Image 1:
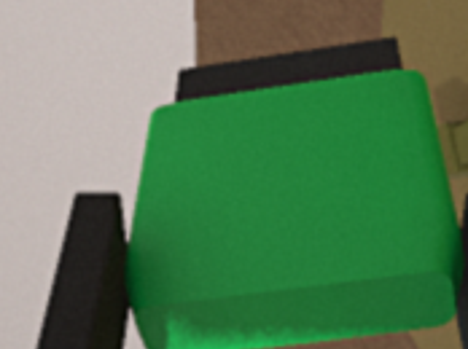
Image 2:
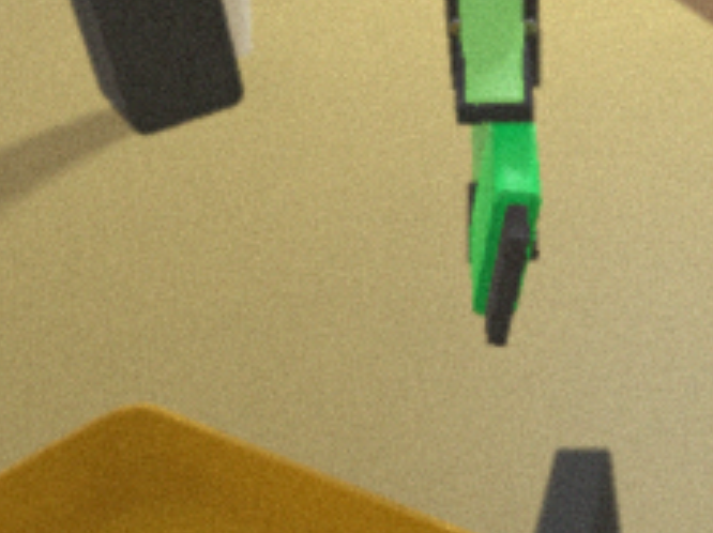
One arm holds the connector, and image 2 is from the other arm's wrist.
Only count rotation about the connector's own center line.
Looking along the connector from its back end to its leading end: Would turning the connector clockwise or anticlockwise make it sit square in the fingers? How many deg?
clockwise, 11 deg

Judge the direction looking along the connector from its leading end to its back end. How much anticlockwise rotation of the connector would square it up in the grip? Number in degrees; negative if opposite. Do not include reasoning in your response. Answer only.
11

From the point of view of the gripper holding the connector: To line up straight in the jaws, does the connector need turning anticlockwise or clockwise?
clockwise

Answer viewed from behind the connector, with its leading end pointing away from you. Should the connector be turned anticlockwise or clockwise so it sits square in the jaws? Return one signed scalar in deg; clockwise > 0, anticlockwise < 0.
11
